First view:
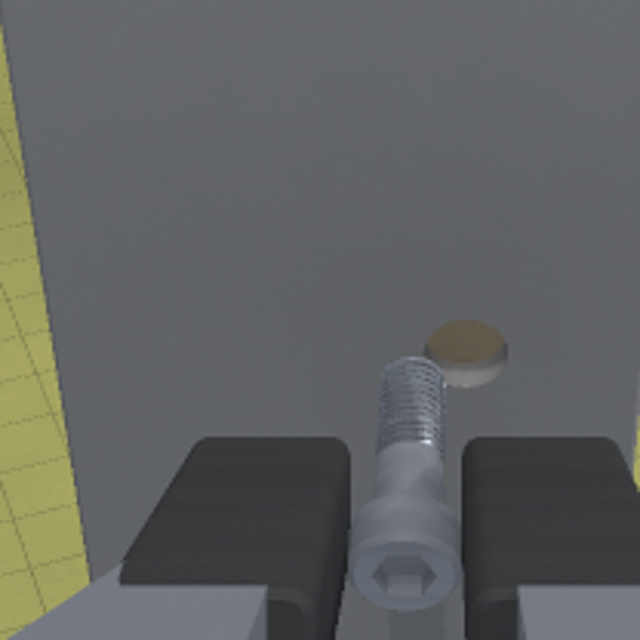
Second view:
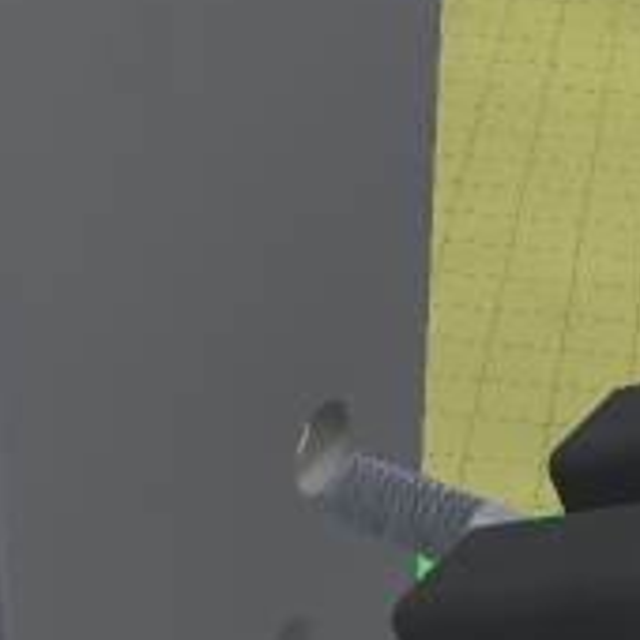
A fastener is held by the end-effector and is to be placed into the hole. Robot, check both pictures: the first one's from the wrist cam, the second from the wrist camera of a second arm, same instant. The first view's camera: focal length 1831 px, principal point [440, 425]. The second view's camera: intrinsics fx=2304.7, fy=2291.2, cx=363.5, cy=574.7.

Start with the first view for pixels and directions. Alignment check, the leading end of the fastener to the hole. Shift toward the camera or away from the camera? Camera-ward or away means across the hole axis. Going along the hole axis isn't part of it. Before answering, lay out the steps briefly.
The first view: tip at [413, 379], hole at [465, 353]
The second view: tip at [347, 485], hole at [322, 448]
Let g be the gap along the axis, d the offset away from the first view's camera, and s the offset to the right in the first view
s ≈ -4.0 mm
In the first view it looks 1.9 mm out along the axis: 0.61 g + 0.8 d + 0.02 s = 1.9
In the second view it looks 2.2 mm out along the axis: 0.9 g + 0.27 d + 0.36 s = 2.2
Solving: g = 4.3 mm, d = -0.8 mm
=> Away
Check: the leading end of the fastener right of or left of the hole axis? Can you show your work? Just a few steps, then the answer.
Tip at [413, 379], hole at [465, 353]
Gap along the axis ≈ 4.3 mm
Pushed straight in, it lands at [414, 345]
Its miss has a component of 51.9 px left
Scale that way ≈ 12.96 px/mm
Offset = 51.9 / 12.96 = 4.0 mm
=> Left
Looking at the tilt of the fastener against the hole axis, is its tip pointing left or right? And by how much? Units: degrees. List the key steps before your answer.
Tip at [413, 379]
20 mm back along its center line: [404, 572]
If it were straight, that would be at [409, 564]
The difference has a component of 5.3 px left
At about 14.95 px/mm, that's 5.3 / 14.95 = 0.4 mm
Its rear end leans asin(0.4 / 20) = 1° that way, so its tip points right
=> Right, 1 deg
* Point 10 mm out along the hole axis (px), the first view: [467, 436]
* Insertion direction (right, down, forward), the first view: [0.00, -0.64, 0.77]
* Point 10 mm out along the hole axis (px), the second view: [456, 494]
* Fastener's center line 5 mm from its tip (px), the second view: [414, 512]
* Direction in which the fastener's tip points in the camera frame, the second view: [-0.84, -0.35, 0.40]
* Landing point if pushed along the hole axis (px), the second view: [289, 465]
